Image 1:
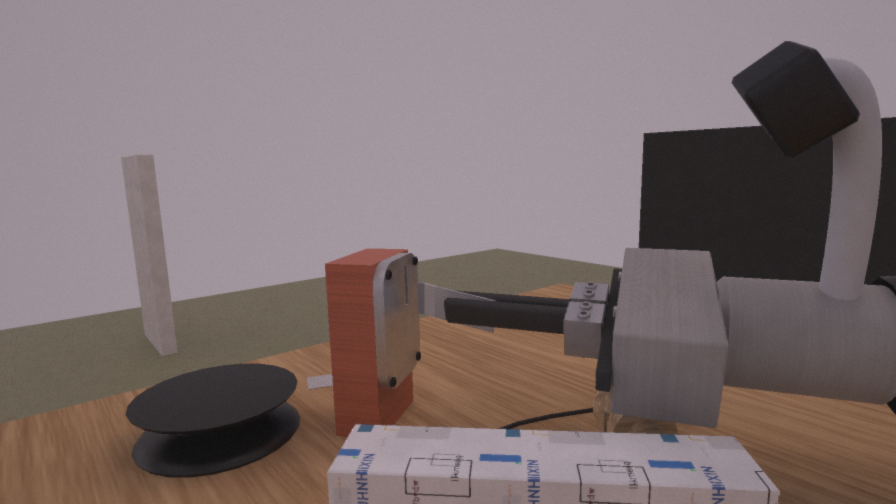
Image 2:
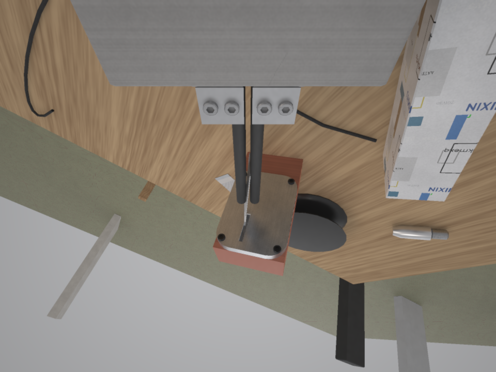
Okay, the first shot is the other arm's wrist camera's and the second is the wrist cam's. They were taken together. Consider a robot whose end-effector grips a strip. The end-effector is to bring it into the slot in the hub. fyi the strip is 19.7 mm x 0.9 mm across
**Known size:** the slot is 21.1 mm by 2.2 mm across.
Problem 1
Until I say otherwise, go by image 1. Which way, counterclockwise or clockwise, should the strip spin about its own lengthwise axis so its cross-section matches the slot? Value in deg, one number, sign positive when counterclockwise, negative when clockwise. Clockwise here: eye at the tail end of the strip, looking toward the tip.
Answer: -15
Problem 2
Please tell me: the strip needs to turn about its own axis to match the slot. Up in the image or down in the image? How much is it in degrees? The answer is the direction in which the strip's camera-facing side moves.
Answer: up, 15°
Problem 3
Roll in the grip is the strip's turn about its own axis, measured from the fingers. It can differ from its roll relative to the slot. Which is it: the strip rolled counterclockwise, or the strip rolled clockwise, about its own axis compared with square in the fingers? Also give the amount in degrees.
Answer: 0°
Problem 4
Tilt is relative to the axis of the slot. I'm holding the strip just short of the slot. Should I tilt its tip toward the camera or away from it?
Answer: Toward the camera.
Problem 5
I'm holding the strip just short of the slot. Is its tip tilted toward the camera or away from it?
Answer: Away from the camera.
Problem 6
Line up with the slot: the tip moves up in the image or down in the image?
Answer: up
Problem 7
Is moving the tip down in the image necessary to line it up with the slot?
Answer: no
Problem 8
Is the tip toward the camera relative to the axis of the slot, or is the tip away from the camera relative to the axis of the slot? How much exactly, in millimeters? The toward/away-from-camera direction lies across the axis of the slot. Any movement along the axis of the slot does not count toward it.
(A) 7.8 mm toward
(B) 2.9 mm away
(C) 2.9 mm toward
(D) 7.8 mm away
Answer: B
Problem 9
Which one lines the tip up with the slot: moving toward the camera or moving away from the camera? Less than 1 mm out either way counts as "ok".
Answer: toward
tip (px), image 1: (418, 297)
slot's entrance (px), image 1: (406, 285)
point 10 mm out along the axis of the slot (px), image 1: (423, 286)
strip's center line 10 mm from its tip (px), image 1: (434, 301)
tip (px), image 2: (244, 213)
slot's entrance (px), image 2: (244, 227)
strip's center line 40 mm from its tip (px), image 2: (249, 170)
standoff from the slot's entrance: 6.1 mm
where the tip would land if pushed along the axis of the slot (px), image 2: (245, 218)
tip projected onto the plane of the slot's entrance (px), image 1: (407, 297)
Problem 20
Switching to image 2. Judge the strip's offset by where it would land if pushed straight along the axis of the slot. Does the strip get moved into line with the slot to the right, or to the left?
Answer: left
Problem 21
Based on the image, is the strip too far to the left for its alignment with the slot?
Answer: No
